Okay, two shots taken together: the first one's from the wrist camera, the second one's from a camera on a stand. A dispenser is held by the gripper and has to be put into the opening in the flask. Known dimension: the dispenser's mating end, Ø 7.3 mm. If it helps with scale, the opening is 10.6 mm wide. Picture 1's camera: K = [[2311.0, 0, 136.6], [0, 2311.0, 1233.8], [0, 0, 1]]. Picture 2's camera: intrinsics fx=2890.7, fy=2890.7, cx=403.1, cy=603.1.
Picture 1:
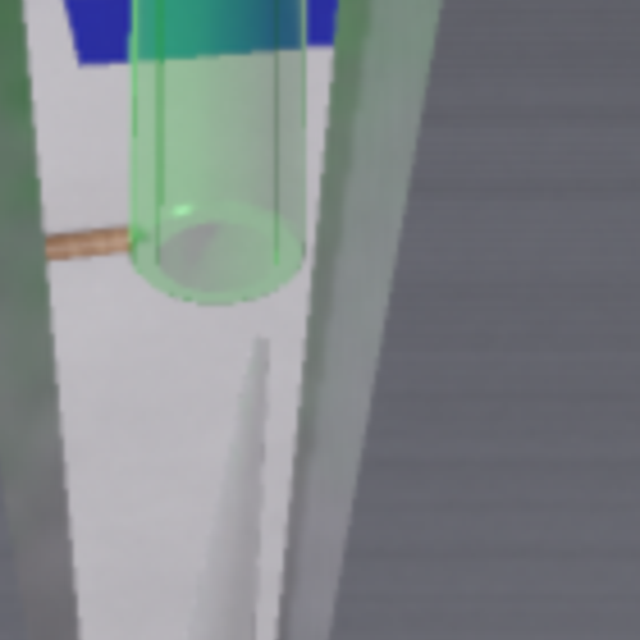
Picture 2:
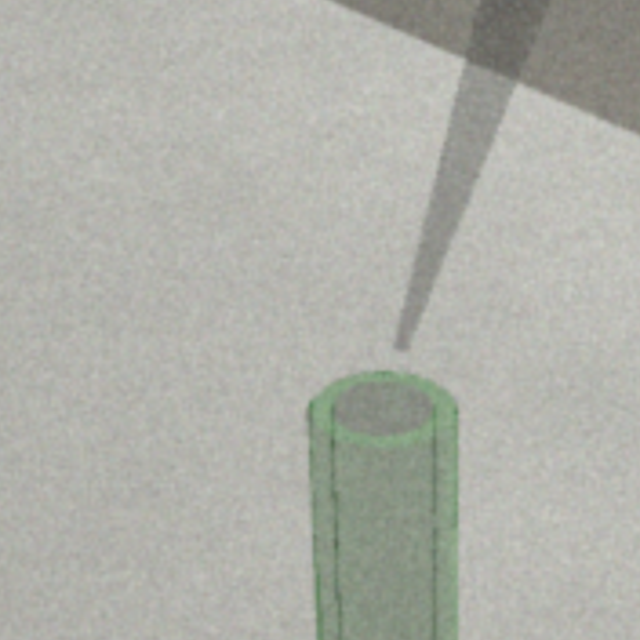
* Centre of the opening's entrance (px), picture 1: (218, 258)
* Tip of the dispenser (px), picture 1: (261, 343)
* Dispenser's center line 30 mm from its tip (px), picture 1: (223, 617)
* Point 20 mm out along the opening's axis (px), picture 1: (217, 474)
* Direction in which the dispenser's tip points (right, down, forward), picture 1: [0.12, -0.89, 0.44]
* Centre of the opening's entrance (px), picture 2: (382, 408)
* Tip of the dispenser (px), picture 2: (400, 348)
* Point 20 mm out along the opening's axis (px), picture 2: (378, 233)
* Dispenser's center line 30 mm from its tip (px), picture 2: (491, 69)
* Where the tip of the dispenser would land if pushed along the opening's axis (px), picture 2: (401, 427)
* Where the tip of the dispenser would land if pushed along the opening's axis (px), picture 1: (261, 243)

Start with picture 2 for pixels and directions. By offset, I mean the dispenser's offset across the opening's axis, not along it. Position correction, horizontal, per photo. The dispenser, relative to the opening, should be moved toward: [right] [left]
Left

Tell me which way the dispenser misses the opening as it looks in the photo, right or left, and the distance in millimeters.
Right, 1.9 millimeters

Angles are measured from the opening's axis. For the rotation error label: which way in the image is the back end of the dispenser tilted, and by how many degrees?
Right, 18°

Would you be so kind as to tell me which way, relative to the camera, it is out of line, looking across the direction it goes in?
Toward the camera

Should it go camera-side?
No.

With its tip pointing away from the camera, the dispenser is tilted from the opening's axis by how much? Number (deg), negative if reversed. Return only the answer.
-5

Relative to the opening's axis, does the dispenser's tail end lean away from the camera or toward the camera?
Away

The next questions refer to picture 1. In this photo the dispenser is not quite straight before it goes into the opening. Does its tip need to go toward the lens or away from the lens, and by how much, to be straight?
Toward the lens, 17°

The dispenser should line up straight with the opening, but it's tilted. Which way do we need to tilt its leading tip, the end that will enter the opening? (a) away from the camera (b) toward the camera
b
